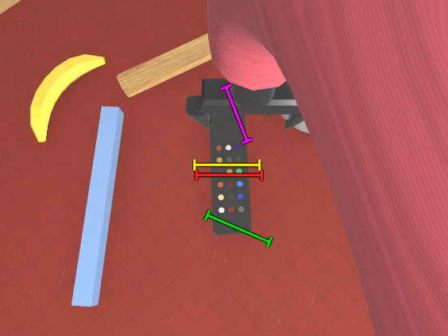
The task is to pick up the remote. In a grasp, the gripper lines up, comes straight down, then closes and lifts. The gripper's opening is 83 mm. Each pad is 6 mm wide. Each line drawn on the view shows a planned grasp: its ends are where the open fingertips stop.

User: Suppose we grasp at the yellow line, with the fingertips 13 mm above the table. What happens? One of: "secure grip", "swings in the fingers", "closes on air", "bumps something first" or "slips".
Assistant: secure grip
